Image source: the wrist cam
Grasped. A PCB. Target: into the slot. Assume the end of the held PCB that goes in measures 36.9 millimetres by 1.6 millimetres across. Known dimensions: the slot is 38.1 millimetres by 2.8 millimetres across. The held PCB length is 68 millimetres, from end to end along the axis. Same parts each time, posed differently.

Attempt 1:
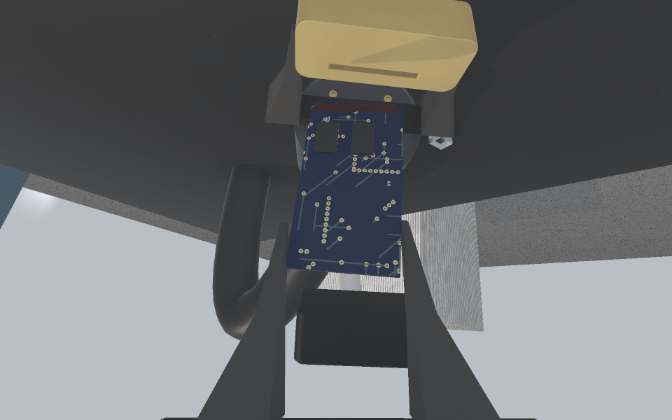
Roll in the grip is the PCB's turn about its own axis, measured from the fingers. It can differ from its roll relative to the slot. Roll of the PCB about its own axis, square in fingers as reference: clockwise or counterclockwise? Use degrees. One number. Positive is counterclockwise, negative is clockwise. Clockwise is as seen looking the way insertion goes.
3

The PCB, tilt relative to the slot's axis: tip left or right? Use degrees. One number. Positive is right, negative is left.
4

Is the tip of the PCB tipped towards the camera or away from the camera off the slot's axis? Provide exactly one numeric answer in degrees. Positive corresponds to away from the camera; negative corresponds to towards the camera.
1

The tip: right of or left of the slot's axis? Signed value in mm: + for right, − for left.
-7.1

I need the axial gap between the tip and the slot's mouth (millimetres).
18.1 mm

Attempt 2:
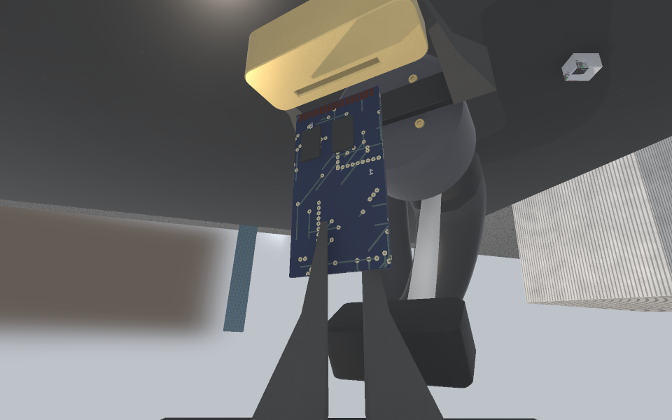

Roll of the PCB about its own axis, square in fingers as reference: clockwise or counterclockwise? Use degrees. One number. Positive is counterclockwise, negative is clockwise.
27

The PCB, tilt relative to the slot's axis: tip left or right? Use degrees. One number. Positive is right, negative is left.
0

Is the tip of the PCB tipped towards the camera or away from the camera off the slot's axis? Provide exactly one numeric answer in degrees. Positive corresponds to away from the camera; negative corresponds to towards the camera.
0

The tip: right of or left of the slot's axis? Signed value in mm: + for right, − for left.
0.1

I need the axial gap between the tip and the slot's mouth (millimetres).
11.8 mm

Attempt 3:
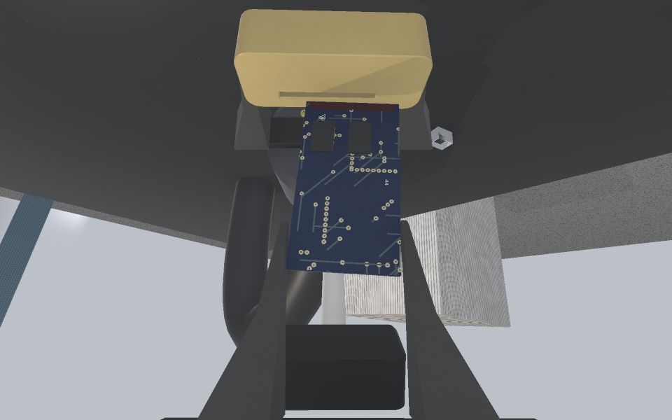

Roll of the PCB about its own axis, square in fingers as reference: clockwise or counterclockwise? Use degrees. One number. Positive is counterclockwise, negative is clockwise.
0

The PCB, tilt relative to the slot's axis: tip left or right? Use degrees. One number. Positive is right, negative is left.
4

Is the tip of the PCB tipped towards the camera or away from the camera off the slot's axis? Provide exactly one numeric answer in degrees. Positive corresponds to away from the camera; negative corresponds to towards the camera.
0

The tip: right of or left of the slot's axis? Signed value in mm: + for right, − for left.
9.8

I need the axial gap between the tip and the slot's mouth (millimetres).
3.0 mm

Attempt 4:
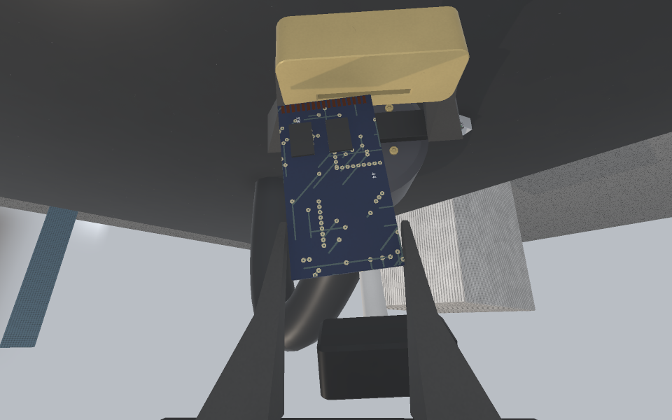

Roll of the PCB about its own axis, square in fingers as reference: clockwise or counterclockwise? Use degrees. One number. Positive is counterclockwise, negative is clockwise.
0

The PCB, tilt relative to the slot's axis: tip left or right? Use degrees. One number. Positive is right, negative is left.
-4

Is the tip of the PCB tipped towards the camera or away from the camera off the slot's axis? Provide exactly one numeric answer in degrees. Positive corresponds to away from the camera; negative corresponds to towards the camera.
-1

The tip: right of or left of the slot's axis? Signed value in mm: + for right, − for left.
-16.2

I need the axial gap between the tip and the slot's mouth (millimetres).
4.9 mm

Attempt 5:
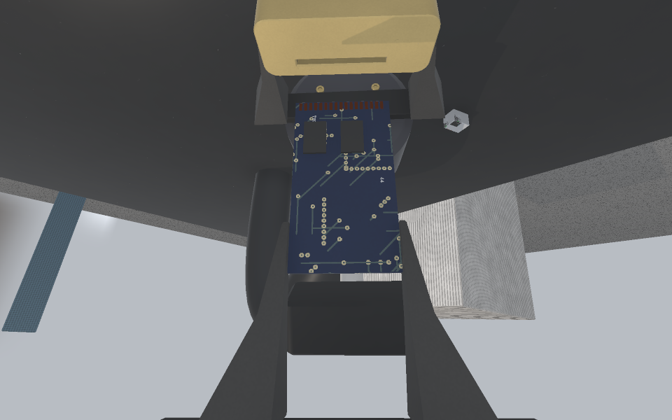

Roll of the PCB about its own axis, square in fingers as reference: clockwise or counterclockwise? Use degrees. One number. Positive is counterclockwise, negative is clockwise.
0

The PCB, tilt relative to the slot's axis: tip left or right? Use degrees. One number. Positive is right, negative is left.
0

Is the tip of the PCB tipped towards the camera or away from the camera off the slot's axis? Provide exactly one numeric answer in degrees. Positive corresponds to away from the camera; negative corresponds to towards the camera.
0

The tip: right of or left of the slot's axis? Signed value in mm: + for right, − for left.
0.0

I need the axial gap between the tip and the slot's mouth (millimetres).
21.5 mm

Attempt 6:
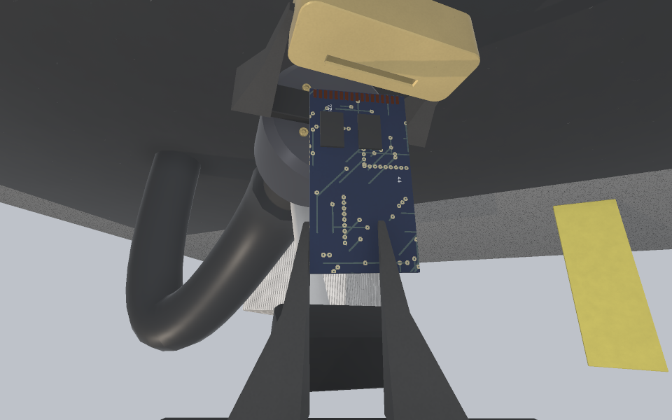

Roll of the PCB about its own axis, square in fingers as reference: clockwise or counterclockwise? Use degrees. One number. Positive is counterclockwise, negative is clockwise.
-11

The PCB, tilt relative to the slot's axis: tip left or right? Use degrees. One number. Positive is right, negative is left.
0

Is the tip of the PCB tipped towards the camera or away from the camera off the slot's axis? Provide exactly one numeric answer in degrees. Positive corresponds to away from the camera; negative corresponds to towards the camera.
-6

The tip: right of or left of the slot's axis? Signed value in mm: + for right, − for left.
-6.3

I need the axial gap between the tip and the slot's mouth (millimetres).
10.4 mm

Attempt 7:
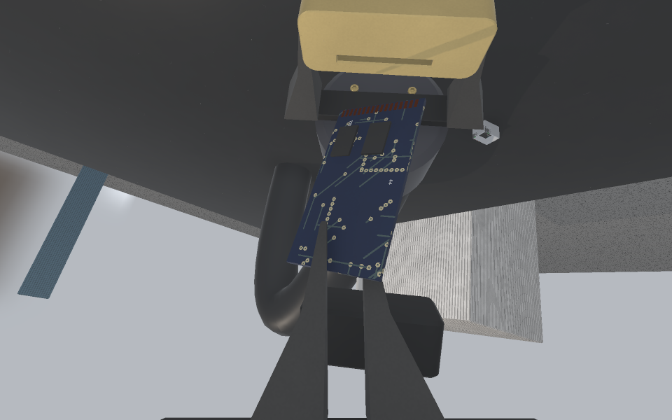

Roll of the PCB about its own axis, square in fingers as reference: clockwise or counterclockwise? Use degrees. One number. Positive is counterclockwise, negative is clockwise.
30

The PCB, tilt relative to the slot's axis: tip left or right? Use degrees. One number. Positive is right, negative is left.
11

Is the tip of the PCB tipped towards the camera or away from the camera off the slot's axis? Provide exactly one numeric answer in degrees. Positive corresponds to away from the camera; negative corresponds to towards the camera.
0

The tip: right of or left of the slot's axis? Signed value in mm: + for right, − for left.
-0.6

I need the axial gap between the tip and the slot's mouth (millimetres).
18.6 mm

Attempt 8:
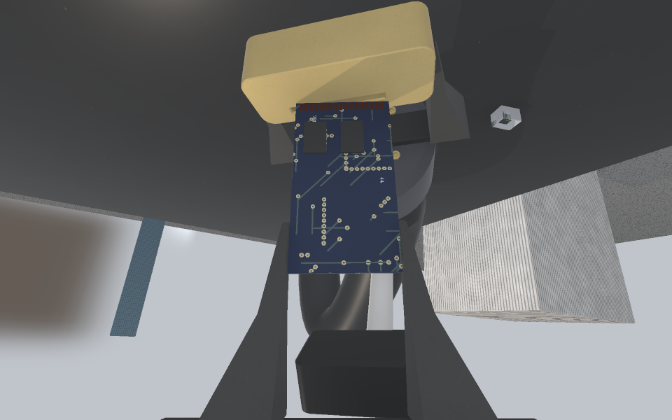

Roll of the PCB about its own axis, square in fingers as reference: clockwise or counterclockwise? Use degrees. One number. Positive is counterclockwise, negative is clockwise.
0

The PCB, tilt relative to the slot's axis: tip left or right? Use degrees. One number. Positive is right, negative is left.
0

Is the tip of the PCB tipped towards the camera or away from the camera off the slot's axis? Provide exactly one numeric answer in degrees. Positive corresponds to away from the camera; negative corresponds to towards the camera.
0

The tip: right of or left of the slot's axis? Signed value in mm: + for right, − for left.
2.2

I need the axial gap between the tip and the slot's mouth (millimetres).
0.2 mm
